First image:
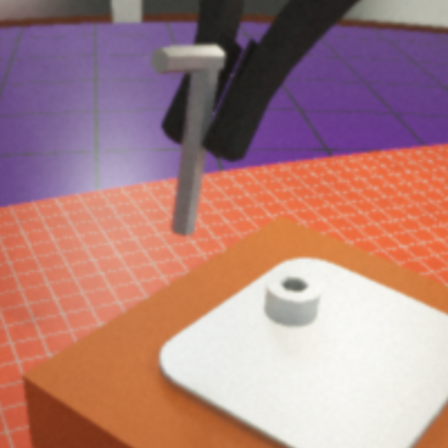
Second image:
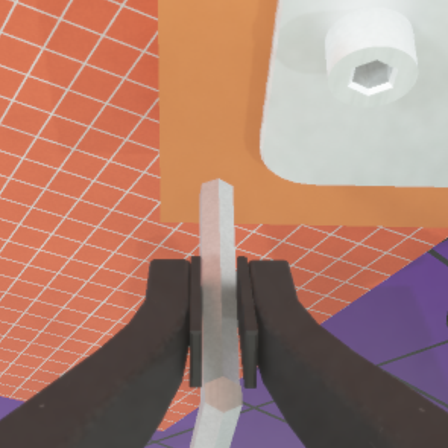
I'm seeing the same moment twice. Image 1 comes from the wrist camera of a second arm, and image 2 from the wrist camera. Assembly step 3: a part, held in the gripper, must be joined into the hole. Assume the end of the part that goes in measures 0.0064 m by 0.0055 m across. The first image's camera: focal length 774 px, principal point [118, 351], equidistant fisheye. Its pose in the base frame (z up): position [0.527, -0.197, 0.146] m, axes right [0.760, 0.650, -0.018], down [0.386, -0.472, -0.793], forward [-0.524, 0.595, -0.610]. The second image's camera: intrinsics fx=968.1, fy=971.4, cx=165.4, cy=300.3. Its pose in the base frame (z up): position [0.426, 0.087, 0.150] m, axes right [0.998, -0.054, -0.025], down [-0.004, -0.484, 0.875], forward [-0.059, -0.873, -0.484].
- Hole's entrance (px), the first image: [294, 284]
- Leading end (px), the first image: [182, 232]
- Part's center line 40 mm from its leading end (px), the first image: [204, 80]
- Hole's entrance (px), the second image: [372, 77]
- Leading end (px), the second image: [216, 189]
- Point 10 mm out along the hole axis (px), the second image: [377, 124]
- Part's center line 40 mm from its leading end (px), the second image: [219, 377]
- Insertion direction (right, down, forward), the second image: [0.03, -0.87, 0.48]
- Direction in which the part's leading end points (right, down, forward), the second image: [0.02, -0.78, 0.62]
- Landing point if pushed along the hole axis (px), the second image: [216, 135]
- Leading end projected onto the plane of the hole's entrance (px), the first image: [180, 272]
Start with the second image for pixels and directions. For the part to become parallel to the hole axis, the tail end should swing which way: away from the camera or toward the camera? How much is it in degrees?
Away, 10°
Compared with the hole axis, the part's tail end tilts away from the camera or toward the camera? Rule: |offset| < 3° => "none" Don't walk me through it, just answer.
Toward
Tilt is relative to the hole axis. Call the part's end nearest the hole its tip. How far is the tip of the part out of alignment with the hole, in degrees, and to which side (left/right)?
2 degrees, left
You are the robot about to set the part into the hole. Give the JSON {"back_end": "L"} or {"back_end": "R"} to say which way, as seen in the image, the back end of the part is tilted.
{"back_end": "R"}
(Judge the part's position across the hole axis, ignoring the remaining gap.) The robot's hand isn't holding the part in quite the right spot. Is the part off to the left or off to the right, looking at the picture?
It's off to the left.
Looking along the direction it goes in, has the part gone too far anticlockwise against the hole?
No
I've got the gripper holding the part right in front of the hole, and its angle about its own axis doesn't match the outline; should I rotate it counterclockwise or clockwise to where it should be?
Rotate it 6° counterclockwise.
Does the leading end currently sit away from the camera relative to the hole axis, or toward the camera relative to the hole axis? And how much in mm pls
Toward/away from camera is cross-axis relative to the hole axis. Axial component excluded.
Away, 12.2 mm
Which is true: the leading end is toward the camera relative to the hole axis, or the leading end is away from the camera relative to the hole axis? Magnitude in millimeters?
Away, 12.2 mm
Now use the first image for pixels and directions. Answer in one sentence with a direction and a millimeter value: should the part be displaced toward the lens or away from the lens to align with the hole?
It should be displaced 1.0 mm toward the lens.
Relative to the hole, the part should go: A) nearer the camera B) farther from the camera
A
